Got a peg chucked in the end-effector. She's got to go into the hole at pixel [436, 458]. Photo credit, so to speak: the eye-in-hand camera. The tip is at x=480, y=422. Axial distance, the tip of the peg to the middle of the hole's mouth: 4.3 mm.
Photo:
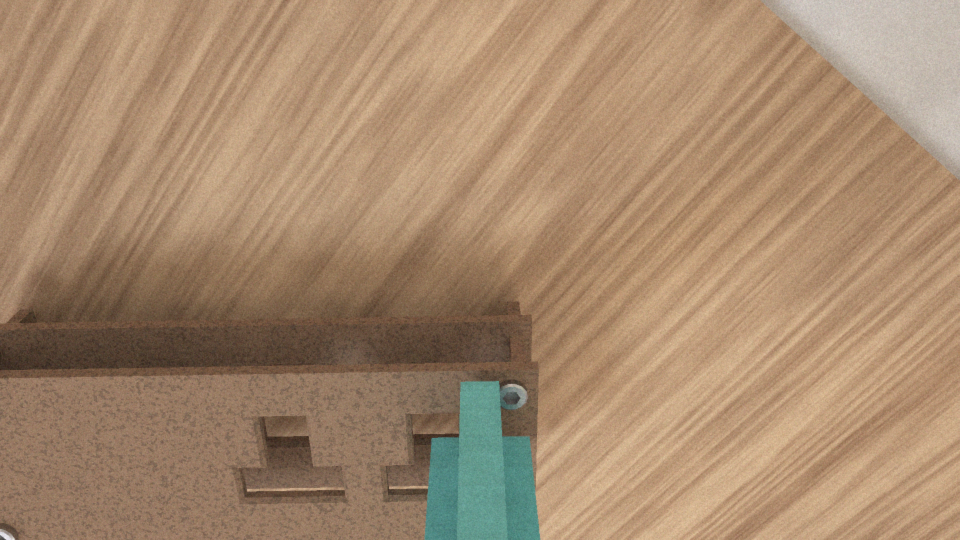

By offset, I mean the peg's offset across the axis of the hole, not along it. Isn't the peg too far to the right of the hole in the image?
Yes
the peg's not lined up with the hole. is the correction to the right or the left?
to the left
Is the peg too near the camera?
Yes
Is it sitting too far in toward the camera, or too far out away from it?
Too far in toward the camera
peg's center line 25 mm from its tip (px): x=481, y=515
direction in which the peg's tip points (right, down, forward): [-0.01, -0.45, 0.89]
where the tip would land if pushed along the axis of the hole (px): x=480, y=409
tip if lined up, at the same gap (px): x=435, y=472
